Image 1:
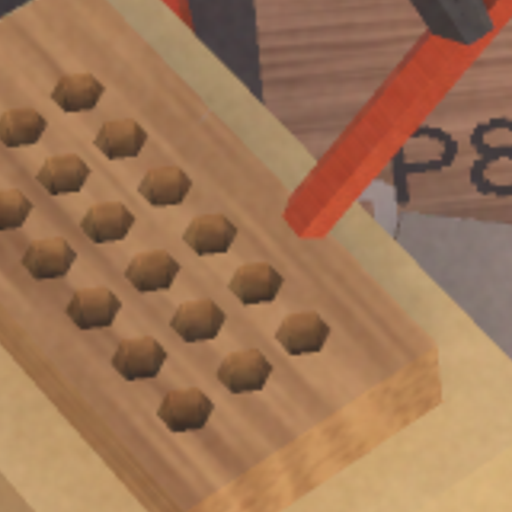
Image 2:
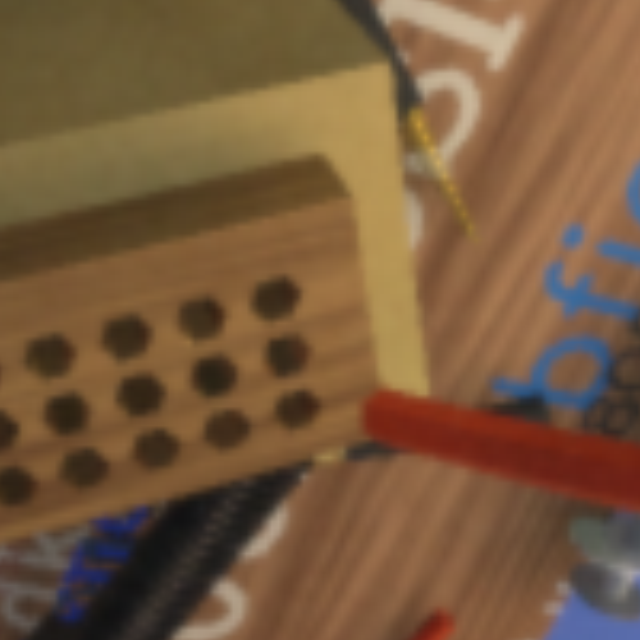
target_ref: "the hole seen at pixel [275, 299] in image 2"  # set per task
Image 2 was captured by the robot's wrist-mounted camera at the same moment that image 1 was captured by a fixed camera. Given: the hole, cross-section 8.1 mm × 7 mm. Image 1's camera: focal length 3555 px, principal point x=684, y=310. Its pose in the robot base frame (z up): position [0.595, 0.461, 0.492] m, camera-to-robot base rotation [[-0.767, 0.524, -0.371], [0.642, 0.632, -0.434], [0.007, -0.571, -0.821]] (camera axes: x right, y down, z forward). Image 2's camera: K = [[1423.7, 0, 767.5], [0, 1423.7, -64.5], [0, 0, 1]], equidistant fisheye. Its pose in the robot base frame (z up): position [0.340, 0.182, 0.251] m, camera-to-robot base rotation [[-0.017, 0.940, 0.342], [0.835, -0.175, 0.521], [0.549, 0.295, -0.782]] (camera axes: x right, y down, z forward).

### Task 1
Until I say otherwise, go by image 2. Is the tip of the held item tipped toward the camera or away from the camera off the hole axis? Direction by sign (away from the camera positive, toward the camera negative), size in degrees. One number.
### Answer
12
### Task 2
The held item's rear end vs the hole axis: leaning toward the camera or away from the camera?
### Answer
Toward
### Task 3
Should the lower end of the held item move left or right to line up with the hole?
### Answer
Left
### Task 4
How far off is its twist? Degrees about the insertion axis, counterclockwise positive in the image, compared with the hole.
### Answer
+6
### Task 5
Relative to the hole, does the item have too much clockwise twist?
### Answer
No.
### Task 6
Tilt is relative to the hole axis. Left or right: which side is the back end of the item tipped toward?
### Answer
Right
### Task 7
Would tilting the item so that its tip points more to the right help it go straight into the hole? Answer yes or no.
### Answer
yes
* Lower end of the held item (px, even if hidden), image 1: x=305, y=218
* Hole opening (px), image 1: x=302, y=333
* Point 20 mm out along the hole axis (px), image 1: x=290, y=249
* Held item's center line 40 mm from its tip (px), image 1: x=430, y=69
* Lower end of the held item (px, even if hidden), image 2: x=379, y=415
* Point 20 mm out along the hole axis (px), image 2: x=318, y=377
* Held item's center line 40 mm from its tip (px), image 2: x=608, y=472
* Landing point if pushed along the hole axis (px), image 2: x=304, y=290
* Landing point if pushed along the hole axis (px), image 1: x=323, y=352
